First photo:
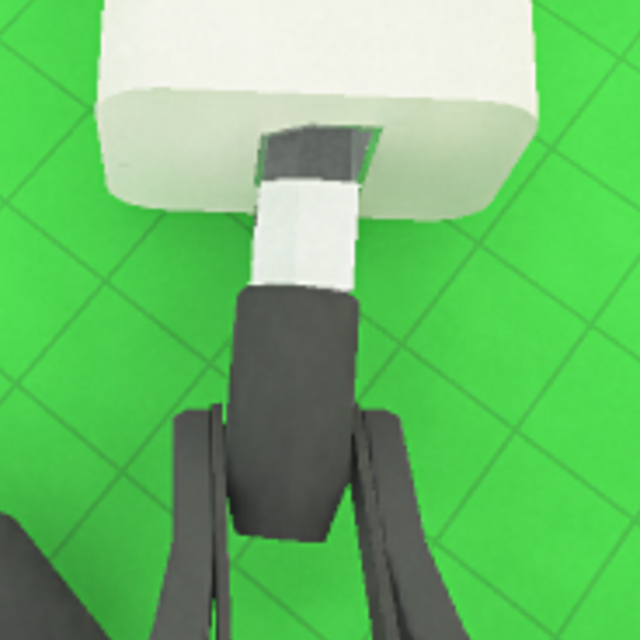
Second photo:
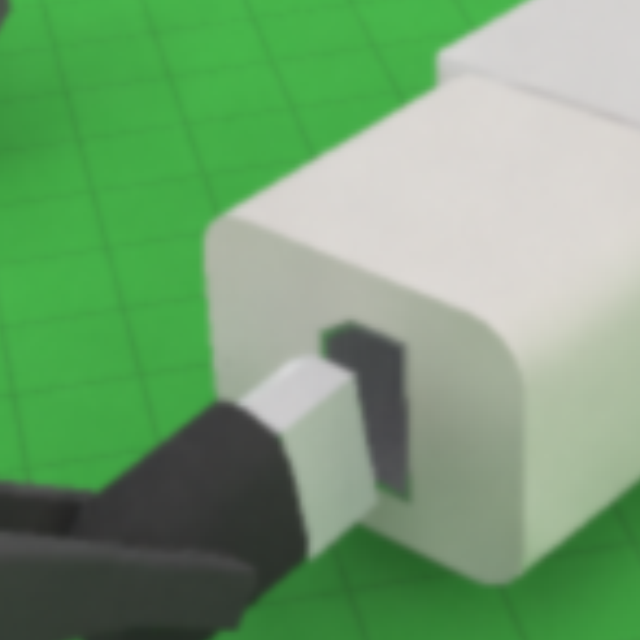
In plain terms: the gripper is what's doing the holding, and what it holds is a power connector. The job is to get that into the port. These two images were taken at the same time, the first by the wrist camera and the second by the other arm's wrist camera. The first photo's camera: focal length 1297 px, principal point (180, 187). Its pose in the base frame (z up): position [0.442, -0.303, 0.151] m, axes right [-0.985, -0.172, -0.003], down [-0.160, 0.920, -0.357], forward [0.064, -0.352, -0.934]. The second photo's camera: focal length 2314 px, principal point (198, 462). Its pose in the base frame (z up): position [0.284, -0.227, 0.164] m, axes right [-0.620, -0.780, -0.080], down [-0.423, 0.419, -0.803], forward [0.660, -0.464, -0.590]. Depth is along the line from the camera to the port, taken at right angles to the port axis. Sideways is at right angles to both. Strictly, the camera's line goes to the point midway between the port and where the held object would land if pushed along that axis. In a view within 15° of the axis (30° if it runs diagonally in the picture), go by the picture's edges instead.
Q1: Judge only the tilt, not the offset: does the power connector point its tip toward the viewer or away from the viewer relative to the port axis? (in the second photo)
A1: toward
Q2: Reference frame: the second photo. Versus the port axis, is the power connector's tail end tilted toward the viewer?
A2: no
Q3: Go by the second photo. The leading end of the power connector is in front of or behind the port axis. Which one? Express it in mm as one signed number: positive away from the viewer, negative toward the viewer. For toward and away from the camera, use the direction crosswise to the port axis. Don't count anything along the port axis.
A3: +0.9
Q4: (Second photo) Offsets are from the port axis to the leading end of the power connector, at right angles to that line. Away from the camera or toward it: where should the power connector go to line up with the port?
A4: Toward it
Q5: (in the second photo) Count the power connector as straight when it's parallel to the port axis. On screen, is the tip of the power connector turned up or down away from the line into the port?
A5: up
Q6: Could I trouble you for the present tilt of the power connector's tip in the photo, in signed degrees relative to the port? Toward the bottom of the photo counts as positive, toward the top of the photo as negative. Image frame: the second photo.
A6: -4°
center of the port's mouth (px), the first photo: (313, 163)
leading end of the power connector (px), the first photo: (303, 197)
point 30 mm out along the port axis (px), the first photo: (310, 443)
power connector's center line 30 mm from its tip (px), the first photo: (281, 485)
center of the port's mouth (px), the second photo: (365, 405)
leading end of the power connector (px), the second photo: (334, 421)
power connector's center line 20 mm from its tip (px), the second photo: (199, 530)
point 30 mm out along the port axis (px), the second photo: (166, 543)
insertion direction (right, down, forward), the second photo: [0.69, -0.47, 0.54]
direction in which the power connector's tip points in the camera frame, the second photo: [0.71, -0.56, 0.42]
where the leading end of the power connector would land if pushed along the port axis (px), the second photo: (358, 405)
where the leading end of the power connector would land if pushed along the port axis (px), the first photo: (304, 164)
